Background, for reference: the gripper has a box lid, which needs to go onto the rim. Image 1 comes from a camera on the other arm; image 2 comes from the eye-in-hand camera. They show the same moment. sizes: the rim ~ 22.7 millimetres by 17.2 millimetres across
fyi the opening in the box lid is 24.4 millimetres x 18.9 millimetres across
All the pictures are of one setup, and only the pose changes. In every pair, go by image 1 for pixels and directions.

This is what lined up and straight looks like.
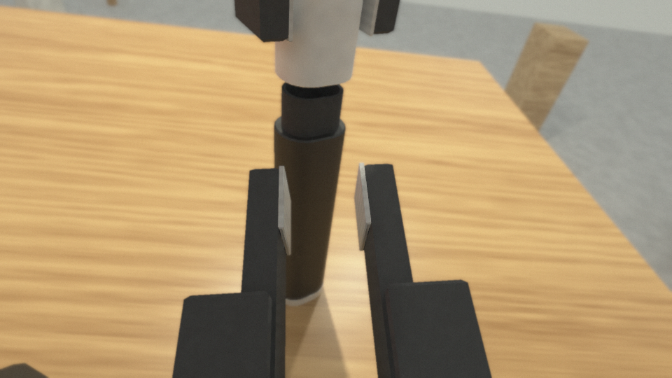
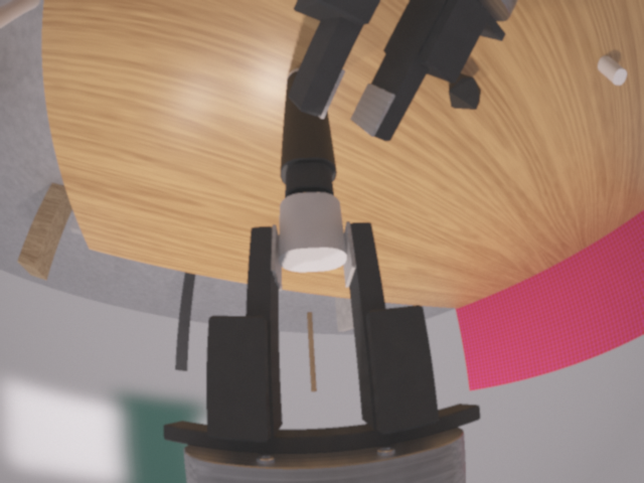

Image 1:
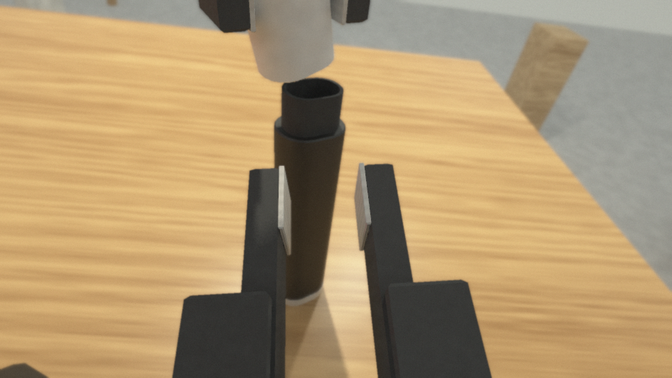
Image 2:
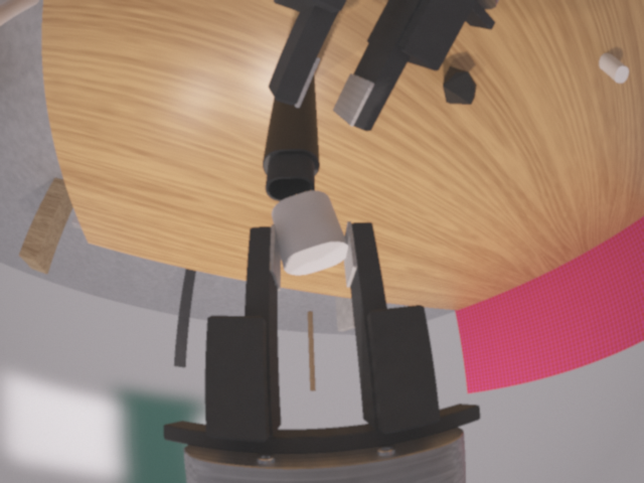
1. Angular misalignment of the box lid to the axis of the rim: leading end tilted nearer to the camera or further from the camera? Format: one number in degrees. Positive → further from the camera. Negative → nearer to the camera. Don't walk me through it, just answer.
8

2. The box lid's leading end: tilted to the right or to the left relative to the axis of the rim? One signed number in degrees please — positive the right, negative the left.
11

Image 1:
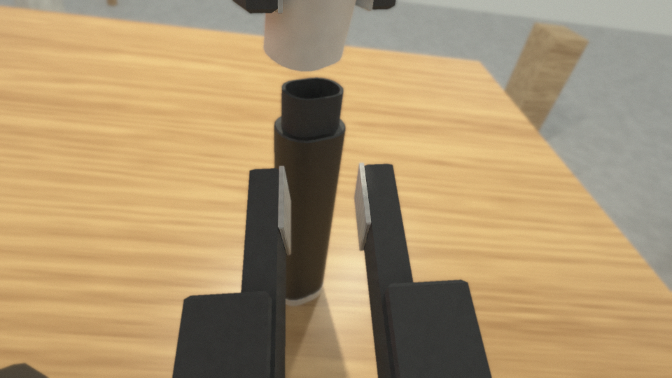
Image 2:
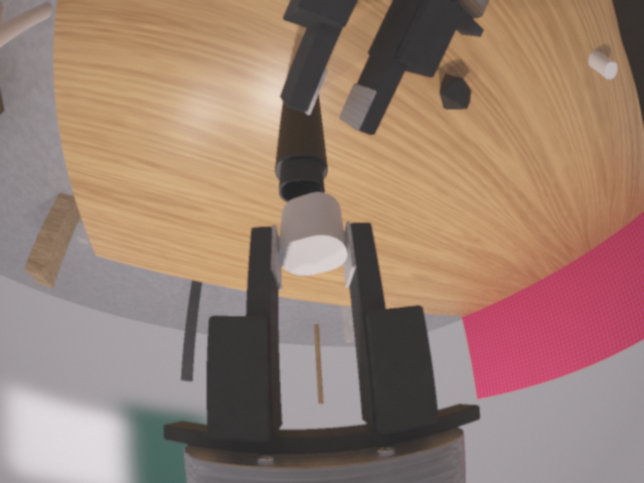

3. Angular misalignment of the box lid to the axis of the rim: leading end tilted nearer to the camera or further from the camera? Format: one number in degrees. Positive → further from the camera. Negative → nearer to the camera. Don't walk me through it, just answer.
9

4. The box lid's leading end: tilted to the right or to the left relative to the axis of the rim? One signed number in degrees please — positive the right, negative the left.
-6

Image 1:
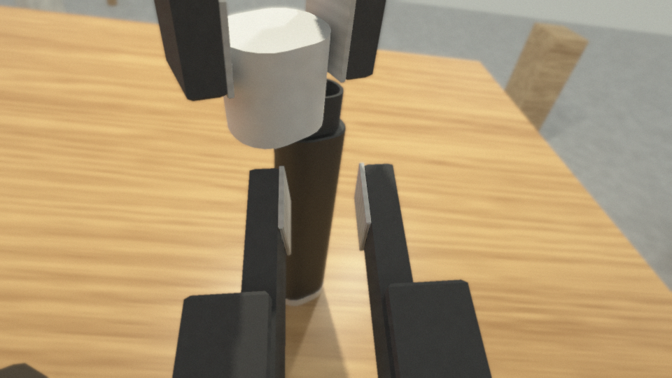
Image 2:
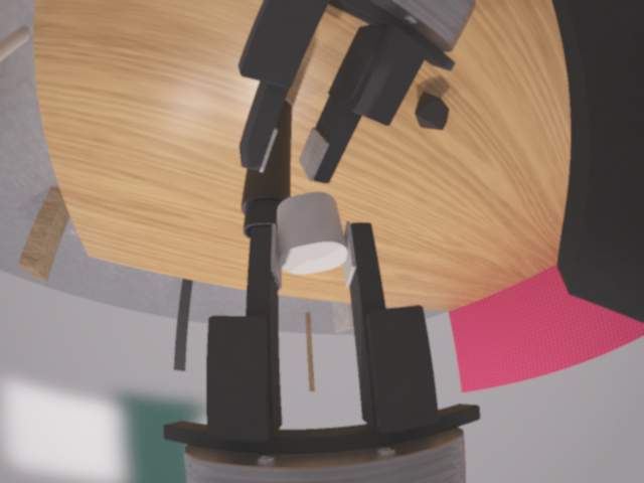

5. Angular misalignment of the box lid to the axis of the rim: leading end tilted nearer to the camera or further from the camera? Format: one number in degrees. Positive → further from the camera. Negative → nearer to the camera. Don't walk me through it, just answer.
7

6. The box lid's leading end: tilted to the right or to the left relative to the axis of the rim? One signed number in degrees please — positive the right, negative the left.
1

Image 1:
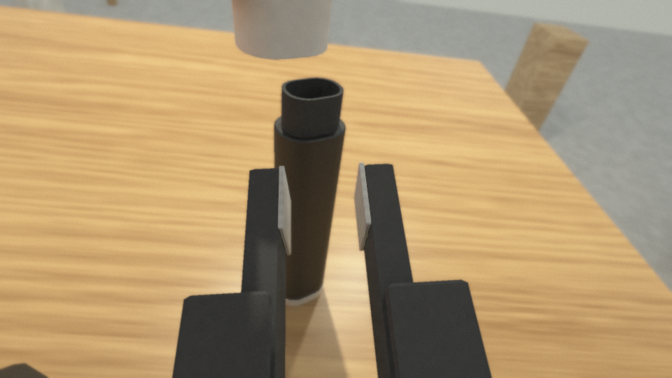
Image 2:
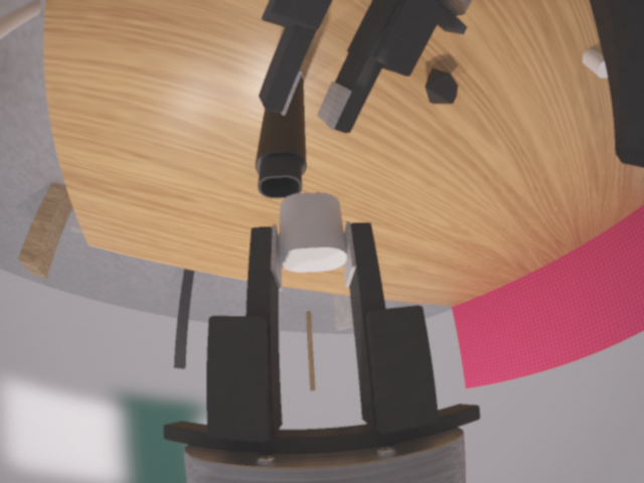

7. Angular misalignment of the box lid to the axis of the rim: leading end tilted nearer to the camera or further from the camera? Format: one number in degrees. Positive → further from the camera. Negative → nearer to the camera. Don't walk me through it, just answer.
0

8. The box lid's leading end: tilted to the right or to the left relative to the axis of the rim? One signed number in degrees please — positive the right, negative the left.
0
